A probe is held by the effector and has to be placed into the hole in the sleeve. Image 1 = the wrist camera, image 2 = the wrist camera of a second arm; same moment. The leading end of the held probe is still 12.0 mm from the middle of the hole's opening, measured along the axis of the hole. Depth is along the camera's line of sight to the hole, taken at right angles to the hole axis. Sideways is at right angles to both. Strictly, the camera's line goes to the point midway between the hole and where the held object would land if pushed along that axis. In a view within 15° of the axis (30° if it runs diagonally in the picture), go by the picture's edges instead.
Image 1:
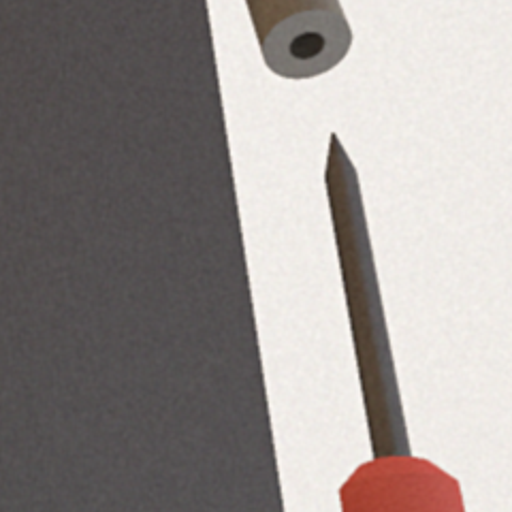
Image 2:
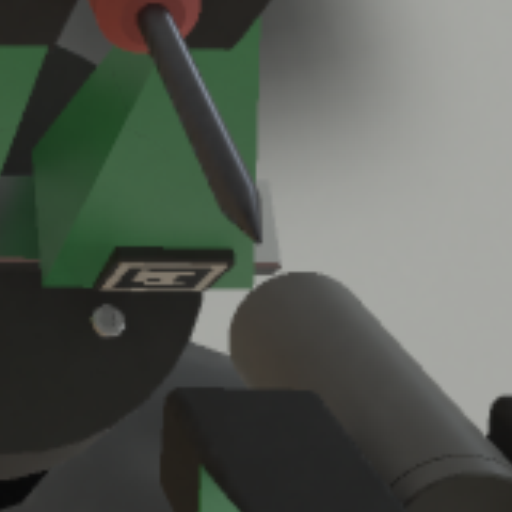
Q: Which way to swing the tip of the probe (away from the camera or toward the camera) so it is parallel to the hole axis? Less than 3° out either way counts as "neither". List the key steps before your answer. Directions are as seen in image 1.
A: If it were straight, the probe would be seen about 46° from end-on
It's seen about 60° from end-on
Its tail end leans 60 - 46 = 14° away from the camera, so its tip points toward the camera
Final answer: away
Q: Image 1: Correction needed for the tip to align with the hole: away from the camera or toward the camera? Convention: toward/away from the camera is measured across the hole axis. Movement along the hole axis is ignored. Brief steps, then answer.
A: Image 1: tip at (333, 133), hole at (307, 45)
Image 2: tip at (258, 242), hole at (298, 337)
Let g be the gap along the axis, d the offset away from image 1's camera, and s the offset to the right in image 1
s ≈ -0.6 mm
In image 1 it looks 9.9 mm out along the axis: 0.66 g + 0.75 d = 9.9
In image 2 it looks 2.2 mm across the axis (right is positive): 0.93 d + 0.38 s = 2.2
Solving: g = 12.0 mm, d = 2.6 mm
Final answer: toward
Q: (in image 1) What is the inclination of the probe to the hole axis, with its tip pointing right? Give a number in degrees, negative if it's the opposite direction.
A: +8
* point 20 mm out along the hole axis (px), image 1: (351, 167)
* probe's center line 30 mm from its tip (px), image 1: (382, 401)
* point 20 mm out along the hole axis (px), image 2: (218, 236)
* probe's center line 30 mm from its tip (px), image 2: (167, 49)
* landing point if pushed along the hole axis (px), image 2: (311, 303)
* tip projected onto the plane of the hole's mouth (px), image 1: (308, 63)
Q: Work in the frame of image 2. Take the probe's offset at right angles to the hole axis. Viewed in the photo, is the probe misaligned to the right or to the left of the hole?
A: Right
